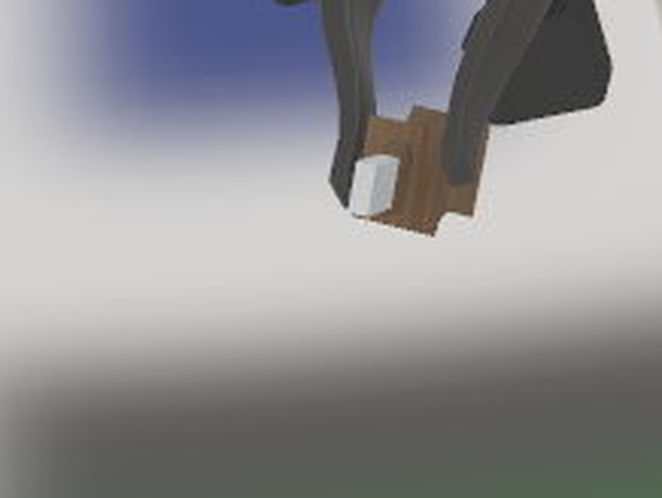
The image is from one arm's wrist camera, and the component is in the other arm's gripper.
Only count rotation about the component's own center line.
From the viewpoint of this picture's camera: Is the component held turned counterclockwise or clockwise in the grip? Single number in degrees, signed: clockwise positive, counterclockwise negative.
25
